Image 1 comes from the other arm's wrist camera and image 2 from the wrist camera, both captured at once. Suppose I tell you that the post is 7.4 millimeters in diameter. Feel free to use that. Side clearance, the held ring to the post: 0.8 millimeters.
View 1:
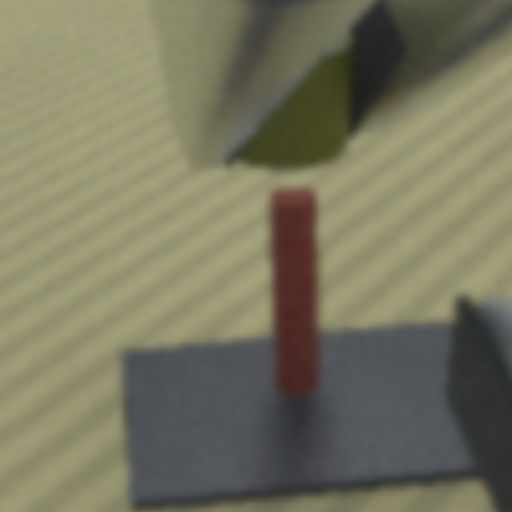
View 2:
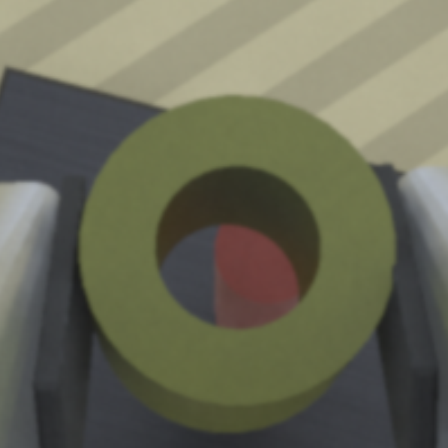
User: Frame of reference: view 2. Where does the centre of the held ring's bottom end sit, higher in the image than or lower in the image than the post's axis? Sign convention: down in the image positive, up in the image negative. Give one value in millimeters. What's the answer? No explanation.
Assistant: 5
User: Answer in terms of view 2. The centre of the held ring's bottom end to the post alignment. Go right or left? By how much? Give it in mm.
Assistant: 3 mm right
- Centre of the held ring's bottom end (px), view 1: [286, 149]
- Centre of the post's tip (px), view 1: [292, 195]
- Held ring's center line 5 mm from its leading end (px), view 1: [286, 115]
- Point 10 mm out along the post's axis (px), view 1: [290, 131]
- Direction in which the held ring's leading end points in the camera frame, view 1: [0.05, 0.89, 0.46]
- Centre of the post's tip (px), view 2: [268, 250]
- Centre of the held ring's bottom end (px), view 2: [227, 295]
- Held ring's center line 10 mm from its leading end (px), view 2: [233, 266]
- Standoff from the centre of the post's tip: 9 mm
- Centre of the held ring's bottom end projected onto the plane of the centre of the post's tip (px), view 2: [226, 318]
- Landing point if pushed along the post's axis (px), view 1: [287, 210]
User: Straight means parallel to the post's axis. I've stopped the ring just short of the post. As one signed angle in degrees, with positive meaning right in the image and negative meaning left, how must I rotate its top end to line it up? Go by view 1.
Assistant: -2°
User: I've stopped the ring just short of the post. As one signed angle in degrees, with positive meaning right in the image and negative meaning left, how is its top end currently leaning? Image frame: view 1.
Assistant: 2°
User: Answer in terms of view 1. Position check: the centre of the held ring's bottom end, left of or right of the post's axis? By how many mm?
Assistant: 1 mm left
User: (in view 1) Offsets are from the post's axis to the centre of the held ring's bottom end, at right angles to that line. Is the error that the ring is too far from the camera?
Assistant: No
